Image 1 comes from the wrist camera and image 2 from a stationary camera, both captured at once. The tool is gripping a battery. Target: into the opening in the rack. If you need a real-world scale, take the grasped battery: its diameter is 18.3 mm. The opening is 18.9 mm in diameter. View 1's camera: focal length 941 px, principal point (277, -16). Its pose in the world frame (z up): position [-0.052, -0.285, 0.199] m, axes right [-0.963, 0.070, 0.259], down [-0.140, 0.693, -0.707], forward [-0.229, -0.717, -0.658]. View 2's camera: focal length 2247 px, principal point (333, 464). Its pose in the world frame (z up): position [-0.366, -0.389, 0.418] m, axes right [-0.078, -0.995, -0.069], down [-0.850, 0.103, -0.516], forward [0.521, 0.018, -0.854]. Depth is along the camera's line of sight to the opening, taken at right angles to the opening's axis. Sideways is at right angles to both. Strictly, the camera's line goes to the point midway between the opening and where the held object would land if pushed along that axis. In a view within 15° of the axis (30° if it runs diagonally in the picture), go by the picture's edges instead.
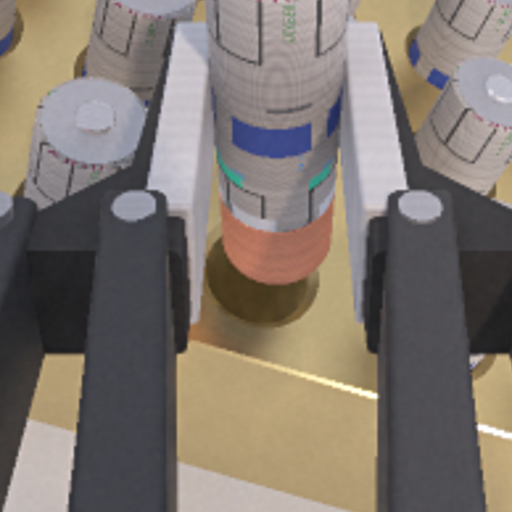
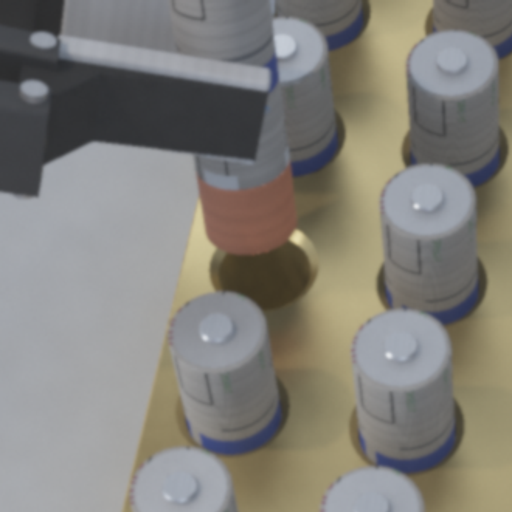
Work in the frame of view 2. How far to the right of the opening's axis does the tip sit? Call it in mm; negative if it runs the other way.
-1.2
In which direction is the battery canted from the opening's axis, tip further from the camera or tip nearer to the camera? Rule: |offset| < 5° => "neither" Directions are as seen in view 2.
nearer
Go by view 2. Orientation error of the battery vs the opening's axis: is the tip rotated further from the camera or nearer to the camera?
nearer
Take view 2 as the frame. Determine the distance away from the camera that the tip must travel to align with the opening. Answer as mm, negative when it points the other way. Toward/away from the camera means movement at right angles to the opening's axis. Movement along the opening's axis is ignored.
-0.4
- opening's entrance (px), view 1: (259, 268)
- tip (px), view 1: (277, 235)
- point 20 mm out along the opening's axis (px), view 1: (289, 206)
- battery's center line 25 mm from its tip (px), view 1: (277, 145)
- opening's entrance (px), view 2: (263, 267)
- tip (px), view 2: (251, 227)
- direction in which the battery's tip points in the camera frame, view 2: [0.09, 0.72, 0.69]
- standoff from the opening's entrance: 13.2 mm
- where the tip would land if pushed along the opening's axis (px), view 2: (257, 266)
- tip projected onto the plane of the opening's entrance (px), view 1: (257, 274)
